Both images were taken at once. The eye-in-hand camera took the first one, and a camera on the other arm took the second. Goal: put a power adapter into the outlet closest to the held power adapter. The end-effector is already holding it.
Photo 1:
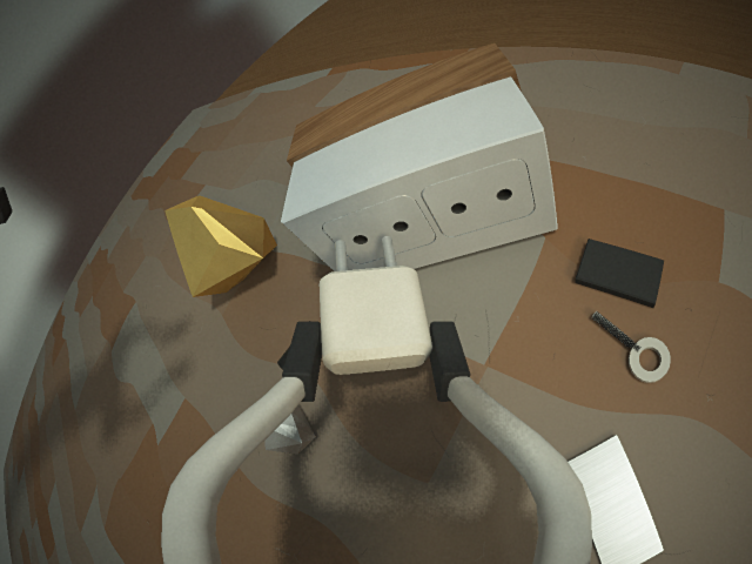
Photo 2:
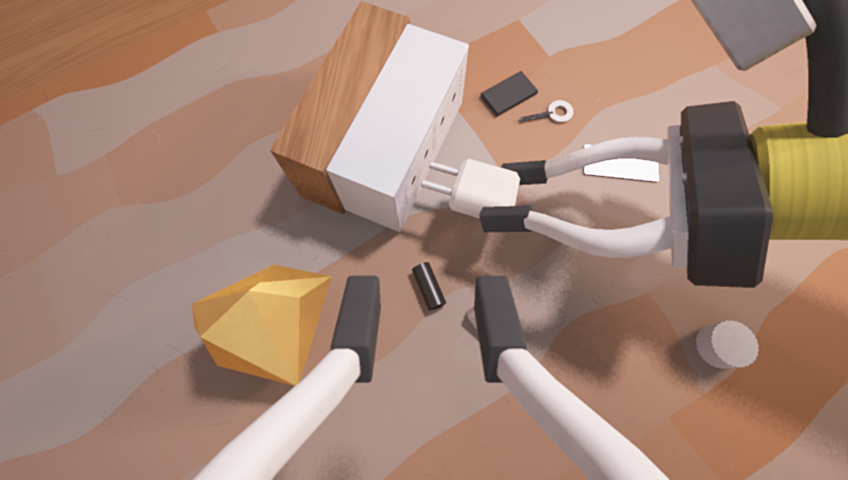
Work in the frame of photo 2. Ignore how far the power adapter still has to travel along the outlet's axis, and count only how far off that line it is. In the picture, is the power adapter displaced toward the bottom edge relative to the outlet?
Yes

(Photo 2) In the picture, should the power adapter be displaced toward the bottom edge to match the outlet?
No

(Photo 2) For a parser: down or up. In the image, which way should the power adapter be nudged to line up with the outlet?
up

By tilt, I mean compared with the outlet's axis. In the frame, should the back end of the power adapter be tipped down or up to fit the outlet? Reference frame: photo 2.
down

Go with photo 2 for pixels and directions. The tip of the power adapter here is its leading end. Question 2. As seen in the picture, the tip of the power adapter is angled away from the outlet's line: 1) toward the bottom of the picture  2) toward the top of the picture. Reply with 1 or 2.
1

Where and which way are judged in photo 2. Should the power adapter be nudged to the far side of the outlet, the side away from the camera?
Yes

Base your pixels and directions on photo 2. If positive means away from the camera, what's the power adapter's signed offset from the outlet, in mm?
-7.0 mm

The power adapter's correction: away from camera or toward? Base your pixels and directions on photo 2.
Away from the camera.

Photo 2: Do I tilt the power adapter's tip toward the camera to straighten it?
No.

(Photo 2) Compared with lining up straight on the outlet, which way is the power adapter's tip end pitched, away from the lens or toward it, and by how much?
Toward the lens, 4°
